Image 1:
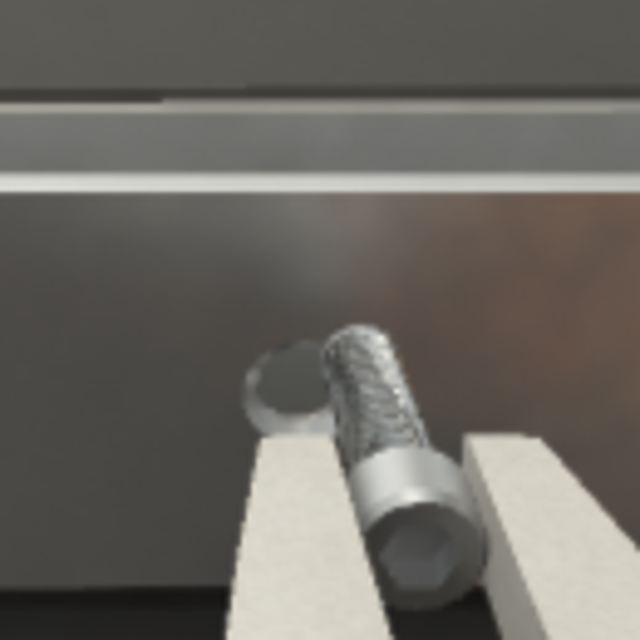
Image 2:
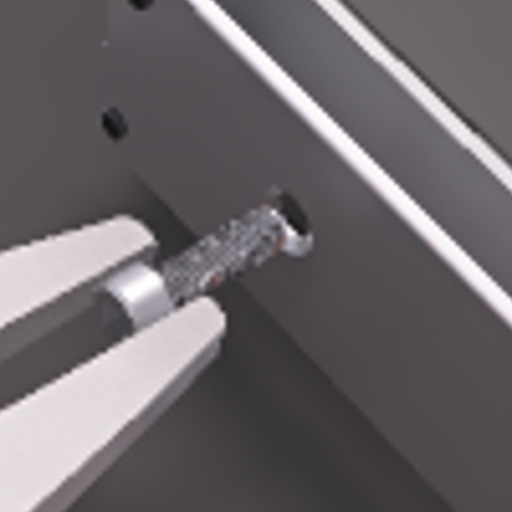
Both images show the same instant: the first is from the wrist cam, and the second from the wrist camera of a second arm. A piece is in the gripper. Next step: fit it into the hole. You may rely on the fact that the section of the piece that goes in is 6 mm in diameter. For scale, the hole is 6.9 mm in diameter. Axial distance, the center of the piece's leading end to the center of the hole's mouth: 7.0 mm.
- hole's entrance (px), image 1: (302, 393)
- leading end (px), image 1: (359, 359)
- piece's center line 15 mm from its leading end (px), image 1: (394, 474)
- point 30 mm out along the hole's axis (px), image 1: (365, 636)
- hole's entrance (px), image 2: (286, 221)
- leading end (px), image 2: (271, 227)
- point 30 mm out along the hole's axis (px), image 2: (101, 332)
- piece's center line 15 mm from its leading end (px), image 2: (176, 284)
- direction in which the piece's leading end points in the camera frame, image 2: [0.79, -0.51, 0.34]
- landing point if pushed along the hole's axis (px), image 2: (314, 201)
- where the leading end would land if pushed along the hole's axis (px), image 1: (344, 311)
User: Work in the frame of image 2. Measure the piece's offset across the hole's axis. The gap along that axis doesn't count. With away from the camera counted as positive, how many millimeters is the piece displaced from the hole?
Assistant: -7.7 mm
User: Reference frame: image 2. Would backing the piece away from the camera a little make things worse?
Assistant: No
